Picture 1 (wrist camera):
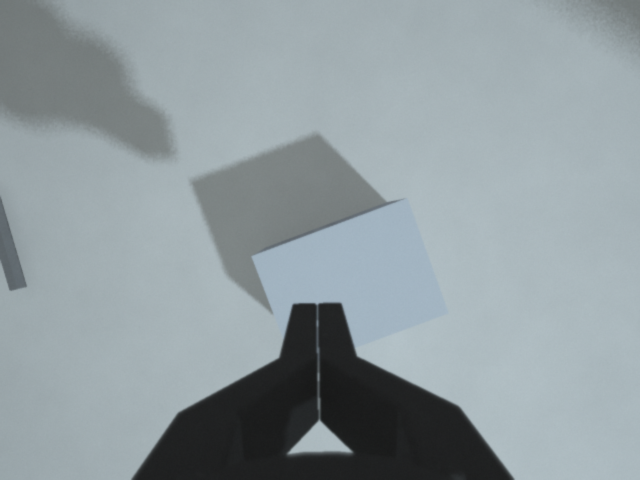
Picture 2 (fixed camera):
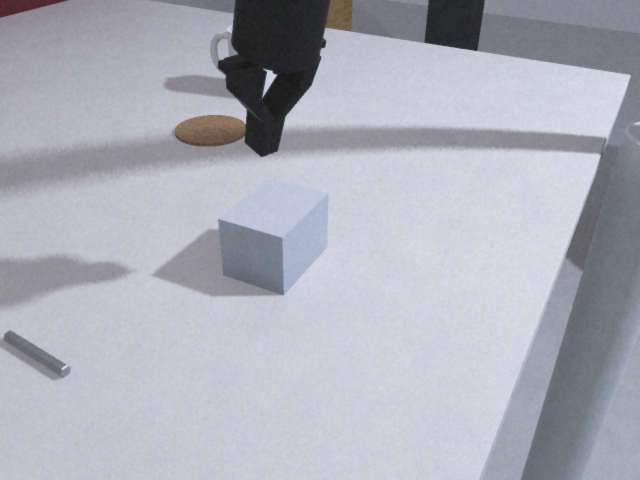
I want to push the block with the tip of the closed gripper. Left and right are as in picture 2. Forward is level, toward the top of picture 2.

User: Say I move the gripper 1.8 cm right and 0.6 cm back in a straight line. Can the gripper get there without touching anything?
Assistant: Yes
